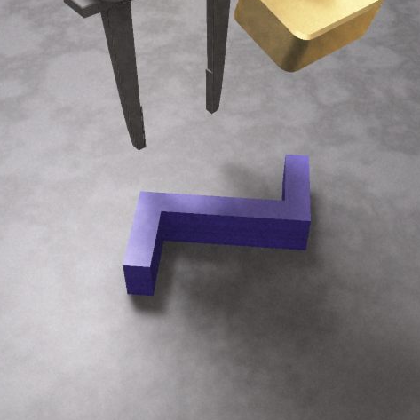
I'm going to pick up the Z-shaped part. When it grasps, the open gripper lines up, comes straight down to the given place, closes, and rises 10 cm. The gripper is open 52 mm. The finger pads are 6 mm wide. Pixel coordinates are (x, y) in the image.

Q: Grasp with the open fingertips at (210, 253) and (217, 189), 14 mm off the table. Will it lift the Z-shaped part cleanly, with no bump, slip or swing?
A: Yes
